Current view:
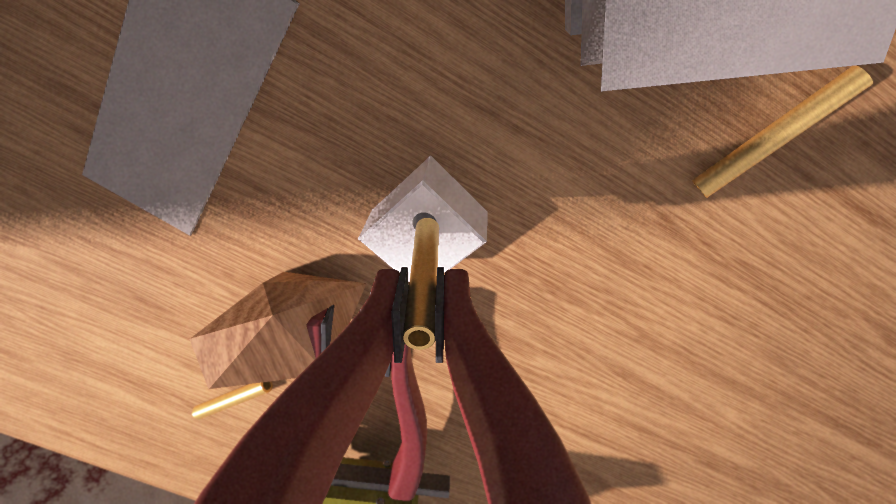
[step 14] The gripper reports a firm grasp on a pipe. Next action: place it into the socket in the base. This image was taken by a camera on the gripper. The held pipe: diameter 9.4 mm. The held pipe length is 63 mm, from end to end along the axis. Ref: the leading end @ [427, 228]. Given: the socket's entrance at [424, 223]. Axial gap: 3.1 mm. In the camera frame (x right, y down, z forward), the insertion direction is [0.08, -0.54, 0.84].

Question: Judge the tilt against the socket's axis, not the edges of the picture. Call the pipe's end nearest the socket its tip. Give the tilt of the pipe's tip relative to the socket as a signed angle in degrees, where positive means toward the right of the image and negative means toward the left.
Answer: -5°
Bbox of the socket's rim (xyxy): [412, 212, 436, 234]
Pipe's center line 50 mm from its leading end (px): [421, 308]
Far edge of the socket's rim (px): [422, 233]
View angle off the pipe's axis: 30°
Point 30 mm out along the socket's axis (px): [413, 265]
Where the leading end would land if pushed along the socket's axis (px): [428, 224]
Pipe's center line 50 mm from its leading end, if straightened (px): [407, 308]
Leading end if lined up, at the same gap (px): [423, 227]
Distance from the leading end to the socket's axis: 1.6 mm
